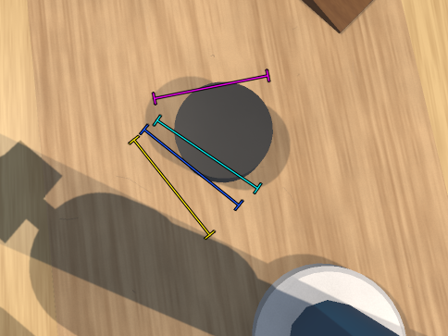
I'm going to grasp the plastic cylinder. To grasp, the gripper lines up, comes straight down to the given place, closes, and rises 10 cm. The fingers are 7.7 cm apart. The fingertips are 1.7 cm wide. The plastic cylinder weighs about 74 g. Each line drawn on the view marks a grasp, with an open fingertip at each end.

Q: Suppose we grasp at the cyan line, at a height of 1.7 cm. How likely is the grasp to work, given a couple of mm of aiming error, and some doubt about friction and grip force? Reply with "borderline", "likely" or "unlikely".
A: likely
